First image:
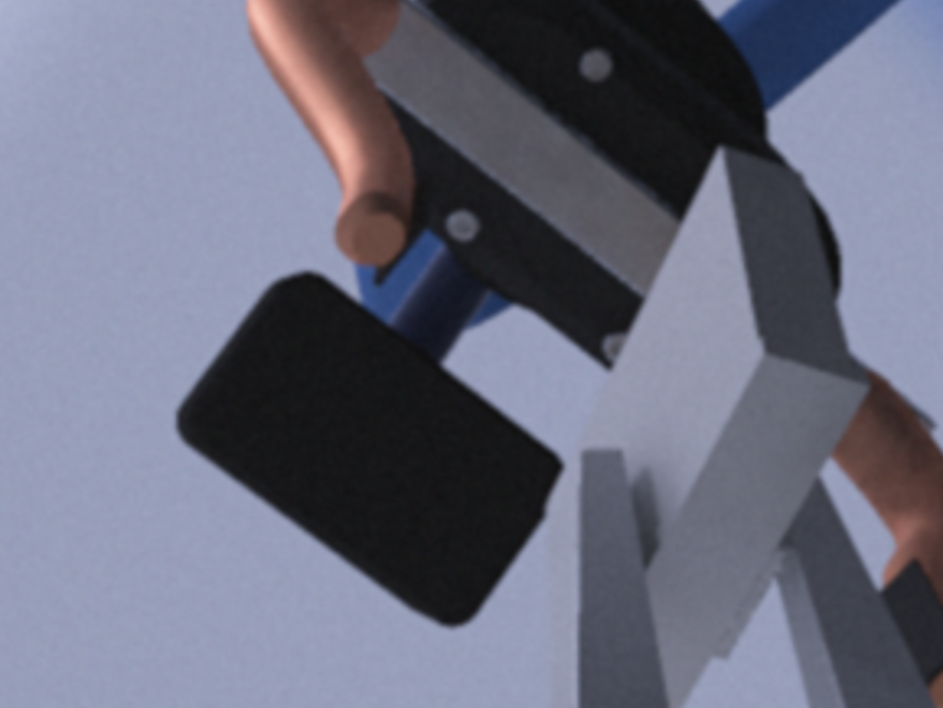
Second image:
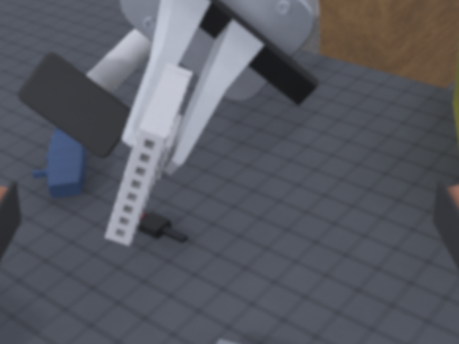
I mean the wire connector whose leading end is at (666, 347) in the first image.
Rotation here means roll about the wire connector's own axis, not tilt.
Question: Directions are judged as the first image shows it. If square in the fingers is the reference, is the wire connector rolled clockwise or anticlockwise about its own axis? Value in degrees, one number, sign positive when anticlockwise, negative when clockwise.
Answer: -19
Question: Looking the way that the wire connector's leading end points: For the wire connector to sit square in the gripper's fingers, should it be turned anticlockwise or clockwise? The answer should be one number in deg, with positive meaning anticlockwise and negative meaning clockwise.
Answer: 19
